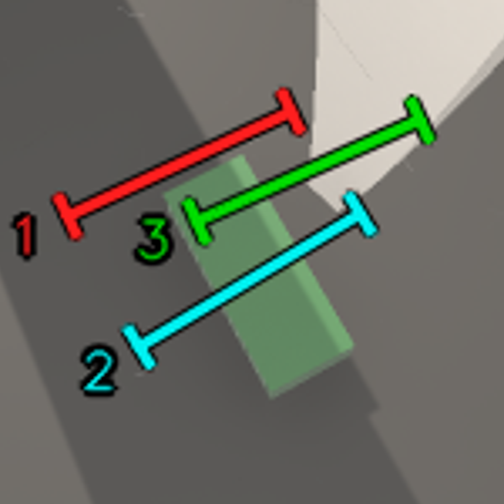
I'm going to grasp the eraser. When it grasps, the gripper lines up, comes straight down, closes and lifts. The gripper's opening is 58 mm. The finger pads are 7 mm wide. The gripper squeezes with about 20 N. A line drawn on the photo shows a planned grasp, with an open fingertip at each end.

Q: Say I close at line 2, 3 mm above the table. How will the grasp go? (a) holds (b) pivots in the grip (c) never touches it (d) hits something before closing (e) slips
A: a
